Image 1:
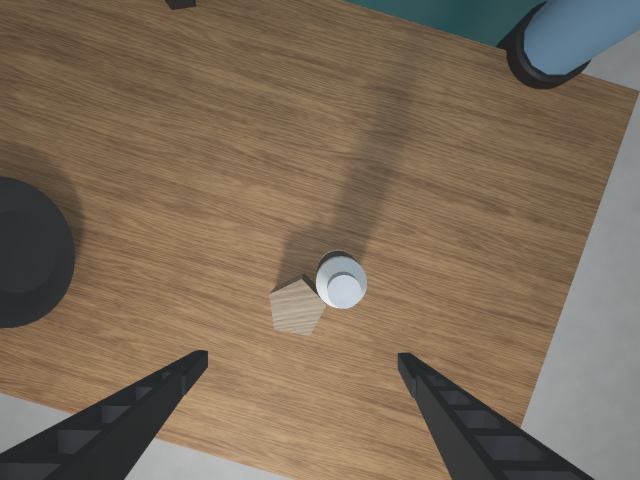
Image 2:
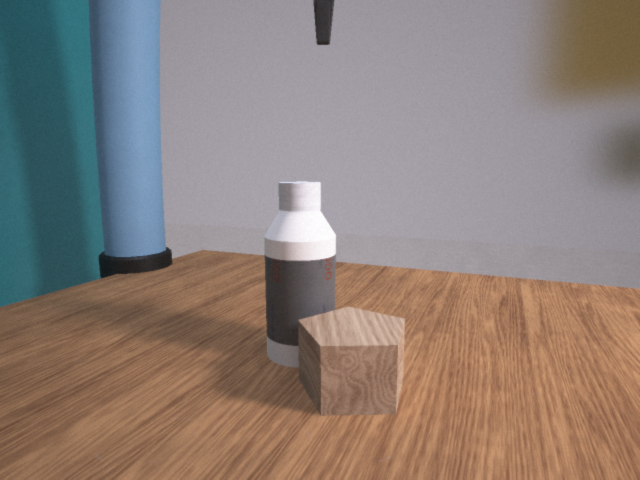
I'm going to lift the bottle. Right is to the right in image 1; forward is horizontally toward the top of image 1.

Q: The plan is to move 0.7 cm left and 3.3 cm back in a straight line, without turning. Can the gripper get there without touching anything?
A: Yes.
